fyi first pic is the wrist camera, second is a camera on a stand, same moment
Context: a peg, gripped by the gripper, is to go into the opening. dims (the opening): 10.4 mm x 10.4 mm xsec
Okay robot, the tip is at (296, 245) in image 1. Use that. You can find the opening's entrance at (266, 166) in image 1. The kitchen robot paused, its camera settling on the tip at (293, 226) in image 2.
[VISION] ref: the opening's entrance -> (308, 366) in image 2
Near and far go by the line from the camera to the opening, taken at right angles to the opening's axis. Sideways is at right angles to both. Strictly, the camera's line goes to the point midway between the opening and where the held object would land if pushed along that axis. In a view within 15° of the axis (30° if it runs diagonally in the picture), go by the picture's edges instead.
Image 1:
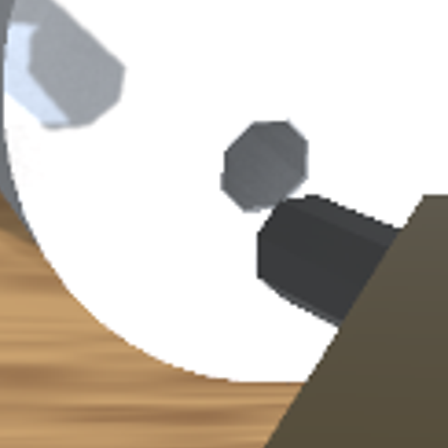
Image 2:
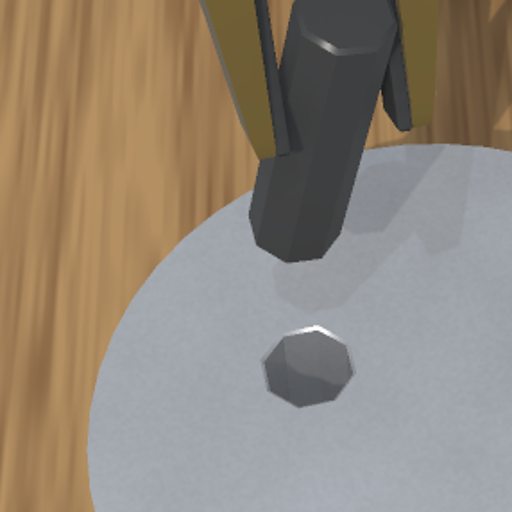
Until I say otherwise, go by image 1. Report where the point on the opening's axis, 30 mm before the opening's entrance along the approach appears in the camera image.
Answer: (387, 276)

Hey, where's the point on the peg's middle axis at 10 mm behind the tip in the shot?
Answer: (347, 269)

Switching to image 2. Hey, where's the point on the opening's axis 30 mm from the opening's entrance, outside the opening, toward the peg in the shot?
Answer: (296, 225)

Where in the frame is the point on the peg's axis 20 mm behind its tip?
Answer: (317, 129)

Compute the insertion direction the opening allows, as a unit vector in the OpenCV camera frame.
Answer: [-0.04, 0.62, 0.78]

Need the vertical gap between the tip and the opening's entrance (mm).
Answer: 21

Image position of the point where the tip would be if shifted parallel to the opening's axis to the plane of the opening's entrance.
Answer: (302, 325)

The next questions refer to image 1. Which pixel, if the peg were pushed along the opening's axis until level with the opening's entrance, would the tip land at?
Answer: (218, 168)

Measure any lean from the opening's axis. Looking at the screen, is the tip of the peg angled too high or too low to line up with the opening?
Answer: Too low

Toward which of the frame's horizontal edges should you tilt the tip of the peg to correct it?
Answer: Toward the top edge

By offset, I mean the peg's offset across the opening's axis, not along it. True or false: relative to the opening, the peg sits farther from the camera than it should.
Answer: False

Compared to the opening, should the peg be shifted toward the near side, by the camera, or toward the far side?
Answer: Toward the far side, 5 mm.

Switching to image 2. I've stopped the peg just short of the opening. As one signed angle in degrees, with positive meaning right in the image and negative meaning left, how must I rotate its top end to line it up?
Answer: -10°

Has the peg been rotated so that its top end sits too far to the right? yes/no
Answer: yes
